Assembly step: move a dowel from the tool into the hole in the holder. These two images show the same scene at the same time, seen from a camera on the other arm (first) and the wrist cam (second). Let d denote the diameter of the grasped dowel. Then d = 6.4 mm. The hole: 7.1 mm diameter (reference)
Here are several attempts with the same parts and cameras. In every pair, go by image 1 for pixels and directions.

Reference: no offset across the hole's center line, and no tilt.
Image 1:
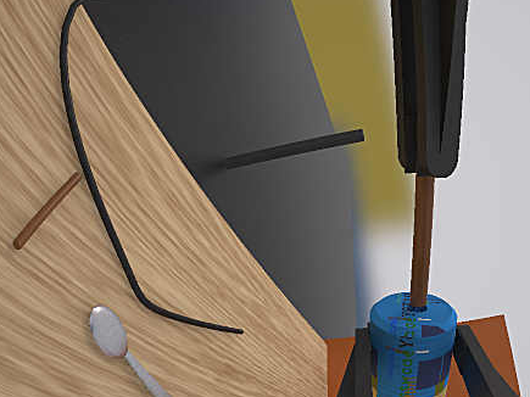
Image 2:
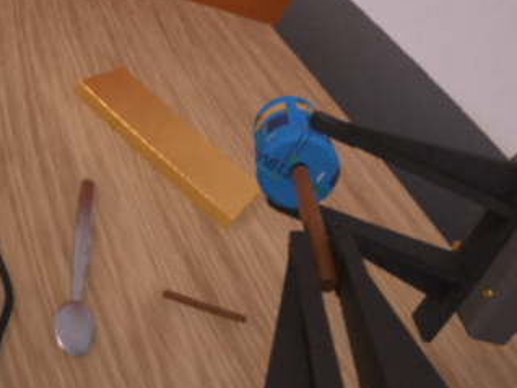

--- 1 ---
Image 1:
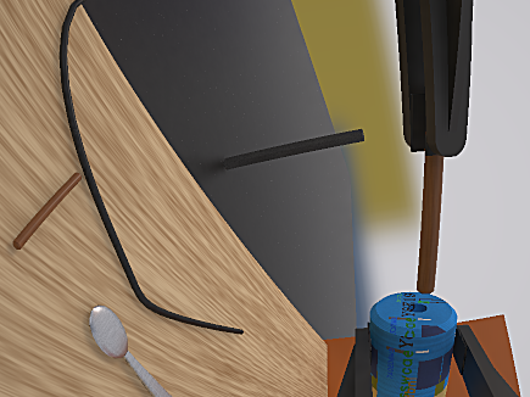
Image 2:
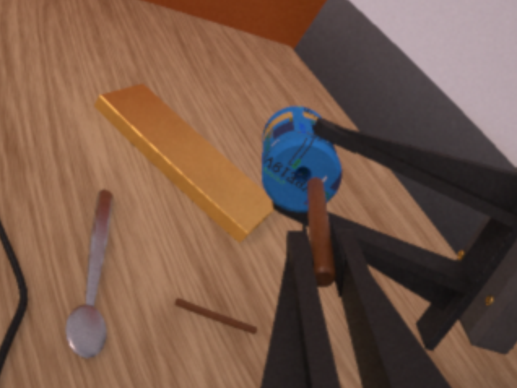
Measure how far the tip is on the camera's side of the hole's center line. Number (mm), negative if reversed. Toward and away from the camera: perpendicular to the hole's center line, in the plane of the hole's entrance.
3.6
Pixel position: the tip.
[425, 291]
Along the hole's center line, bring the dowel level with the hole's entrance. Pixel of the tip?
[423, 313]

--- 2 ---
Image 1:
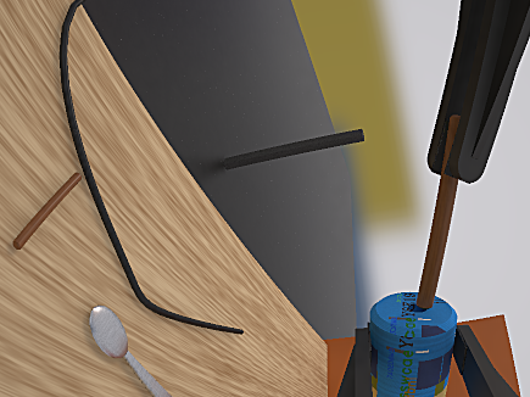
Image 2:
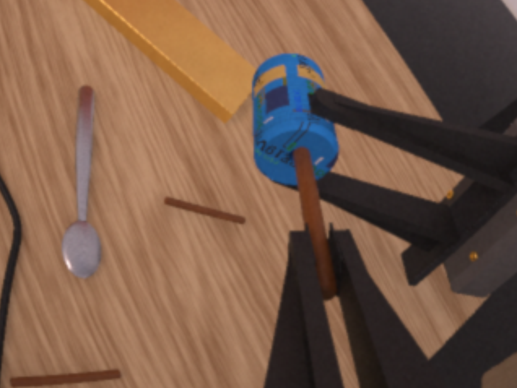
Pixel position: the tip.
[423, 306]
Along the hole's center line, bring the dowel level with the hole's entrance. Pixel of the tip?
[423, 308]

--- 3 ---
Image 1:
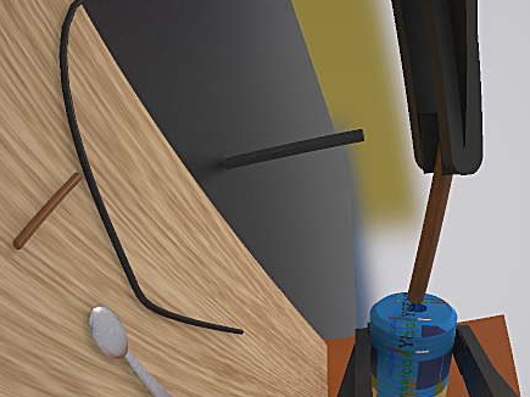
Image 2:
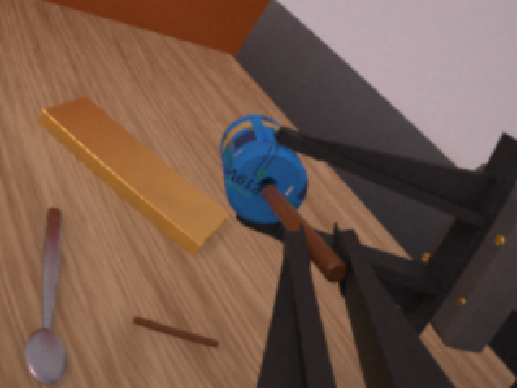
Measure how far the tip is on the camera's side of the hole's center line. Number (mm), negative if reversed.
0.9
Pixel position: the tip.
[414, 301]
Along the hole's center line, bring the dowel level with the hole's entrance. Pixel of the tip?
[414, 308]

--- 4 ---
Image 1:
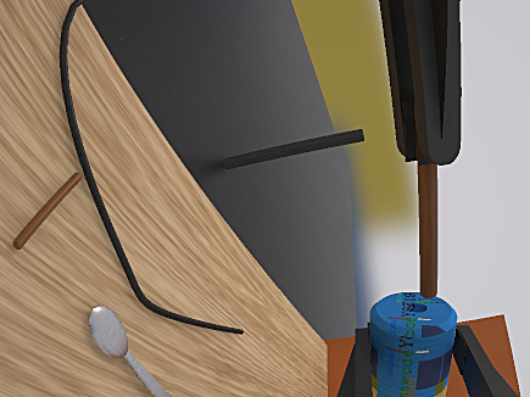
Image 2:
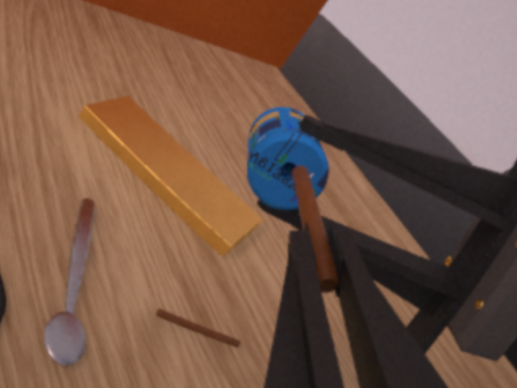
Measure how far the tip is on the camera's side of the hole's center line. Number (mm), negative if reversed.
1.8
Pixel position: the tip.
[428, 295]
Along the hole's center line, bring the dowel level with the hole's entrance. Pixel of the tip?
[427, 310]
